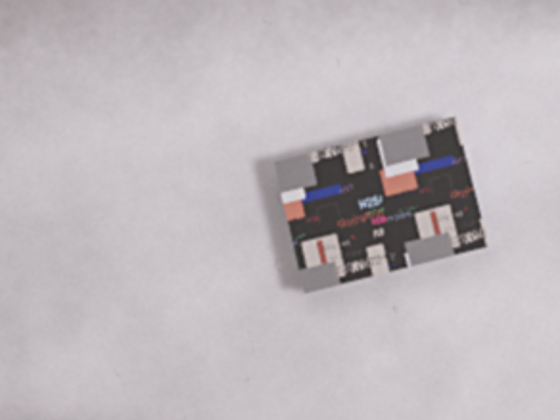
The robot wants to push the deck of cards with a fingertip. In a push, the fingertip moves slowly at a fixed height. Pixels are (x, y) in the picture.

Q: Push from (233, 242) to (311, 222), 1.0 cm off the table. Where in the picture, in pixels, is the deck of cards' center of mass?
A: (381, 204)

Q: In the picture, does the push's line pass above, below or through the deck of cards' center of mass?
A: Through it

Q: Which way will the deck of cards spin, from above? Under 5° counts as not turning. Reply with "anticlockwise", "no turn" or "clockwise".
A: no turn
